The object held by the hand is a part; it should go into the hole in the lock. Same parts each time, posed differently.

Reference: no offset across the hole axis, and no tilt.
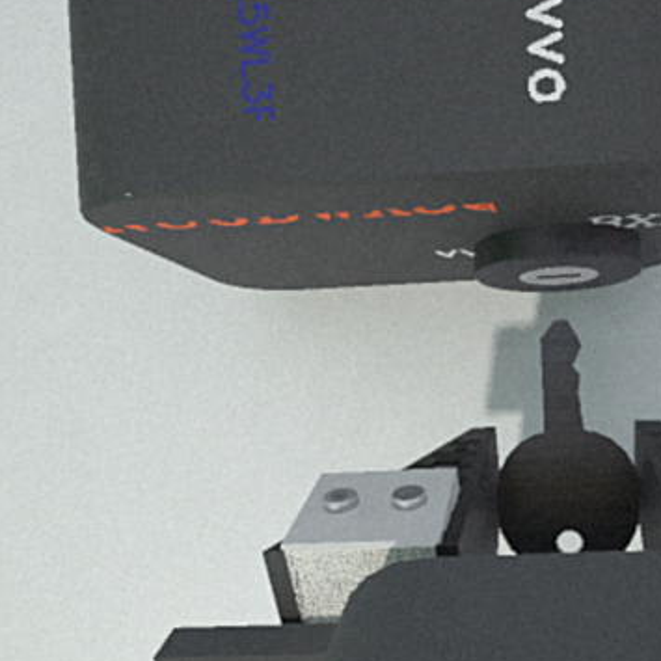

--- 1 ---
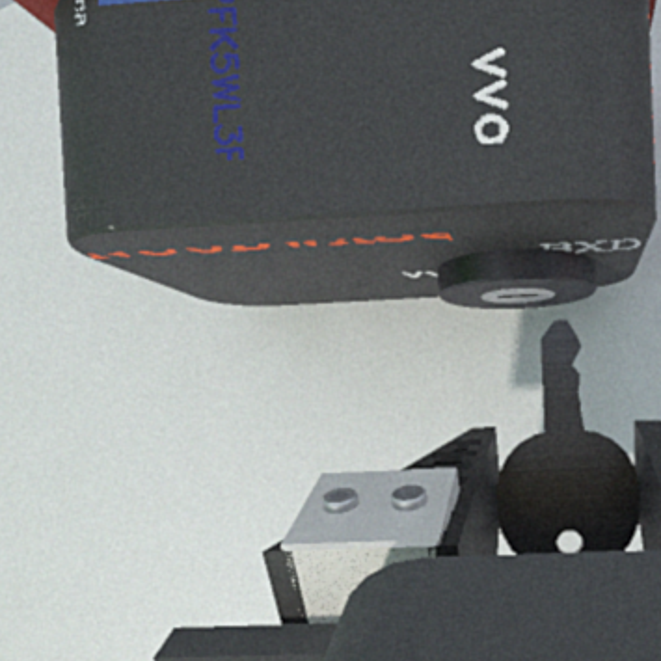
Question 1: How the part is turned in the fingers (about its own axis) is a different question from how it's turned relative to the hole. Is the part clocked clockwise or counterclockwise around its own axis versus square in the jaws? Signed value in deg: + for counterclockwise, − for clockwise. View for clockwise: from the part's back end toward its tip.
-1
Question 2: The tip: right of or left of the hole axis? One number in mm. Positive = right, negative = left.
7
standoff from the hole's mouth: 6 mm

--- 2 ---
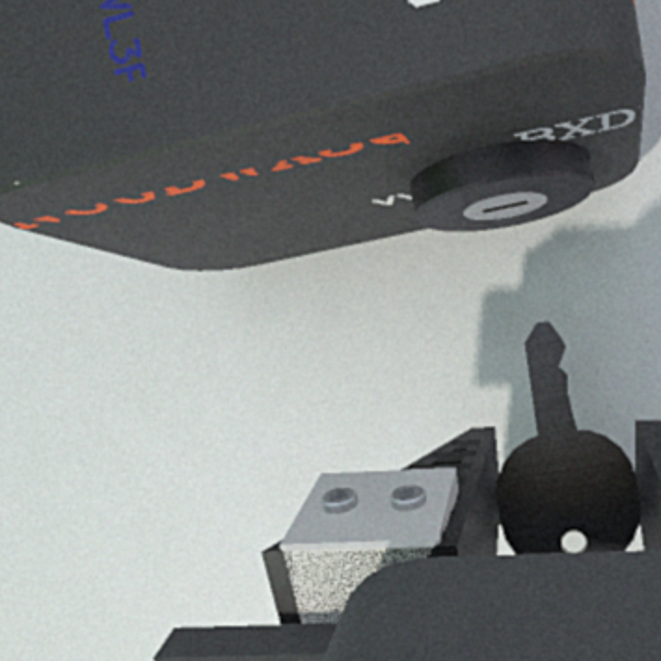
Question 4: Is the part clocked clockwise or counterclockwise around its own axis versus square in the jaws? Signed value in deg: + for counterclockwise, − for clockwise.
0
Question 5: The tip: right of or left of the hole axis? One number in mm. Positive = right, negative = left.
3
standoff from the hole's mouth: 18 mm

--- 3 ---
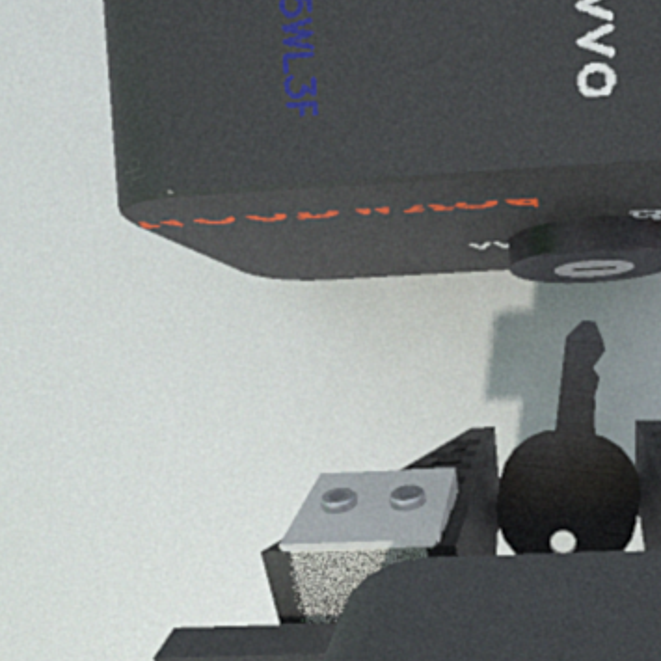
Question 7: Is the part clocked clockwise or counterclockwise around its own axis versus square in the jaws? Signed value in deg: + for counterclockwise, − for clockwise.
0
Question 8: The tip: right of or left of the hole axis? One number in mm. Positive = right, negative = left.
-1
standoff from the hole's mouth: 8 mm

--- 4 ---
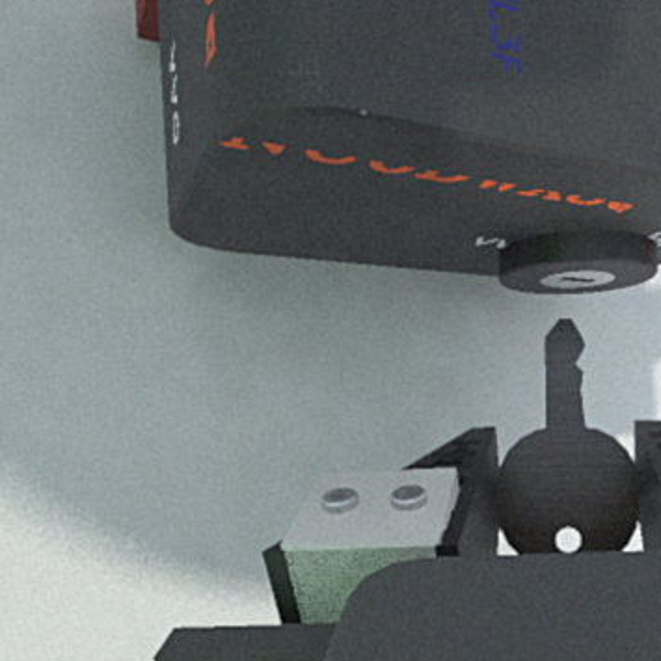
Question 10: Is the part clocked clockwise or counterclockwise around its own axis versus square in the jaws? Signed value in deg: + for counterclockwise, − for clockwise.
0
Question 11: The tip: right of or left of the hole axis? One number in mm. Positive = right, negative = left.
-2
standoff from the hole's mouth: 8 mm

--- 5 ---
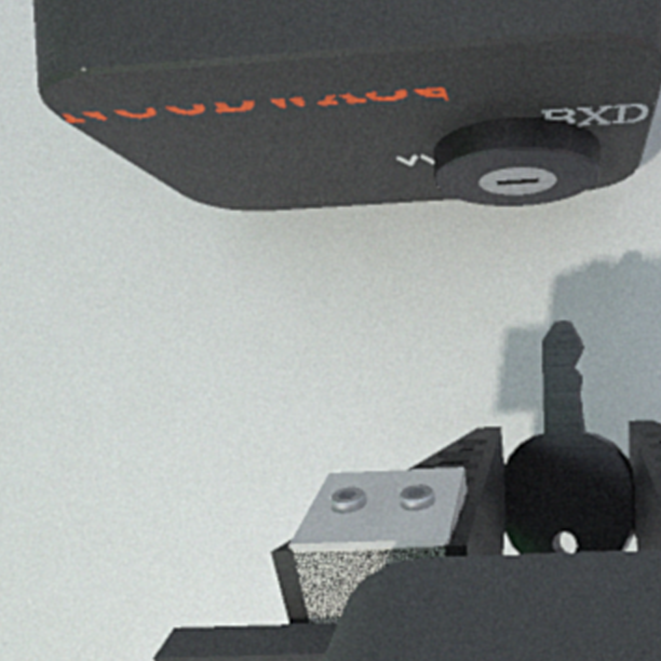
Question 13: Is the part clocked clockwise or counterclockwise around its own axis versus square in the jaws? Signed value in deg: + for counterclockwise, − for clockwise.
21
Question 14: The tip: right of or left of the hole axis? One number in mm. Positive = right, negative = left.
7
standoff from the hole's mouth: 24 mm

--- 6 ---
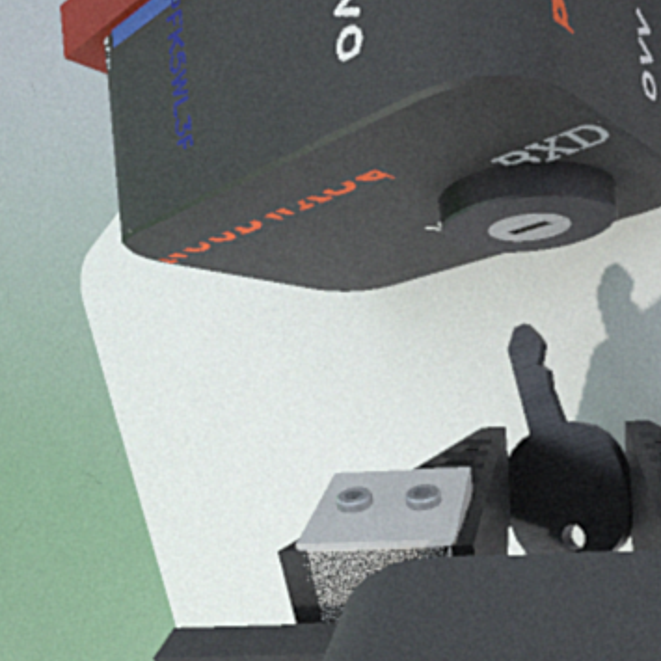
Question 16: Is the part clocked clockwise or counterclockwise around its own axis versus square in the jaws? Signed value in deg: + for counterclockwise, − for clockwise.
32
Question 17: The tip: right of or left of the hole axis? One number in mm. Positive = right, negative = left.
-3
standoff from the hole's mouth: 13 mm

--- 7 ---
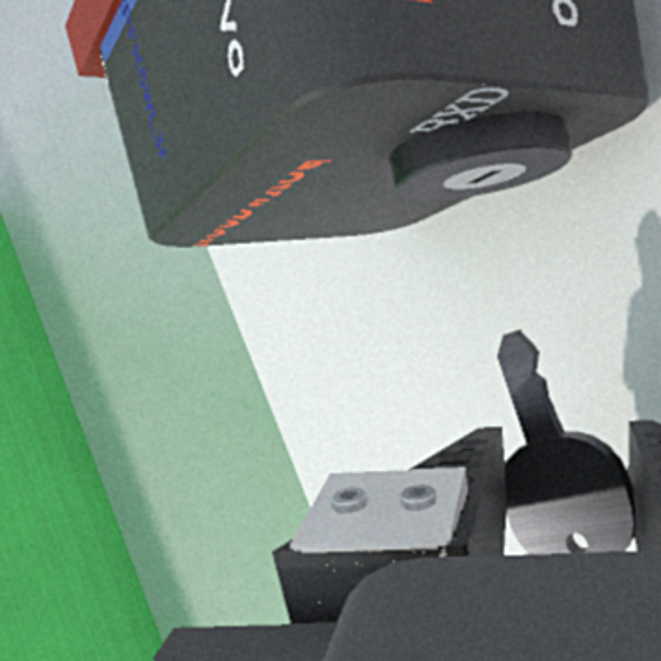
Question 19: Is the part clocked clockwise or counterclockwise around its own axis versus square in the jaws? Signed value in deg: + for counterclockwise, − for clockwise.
27
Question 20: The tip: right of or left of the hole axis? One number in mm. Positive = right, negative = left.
-1
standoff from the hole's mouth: 24 mm
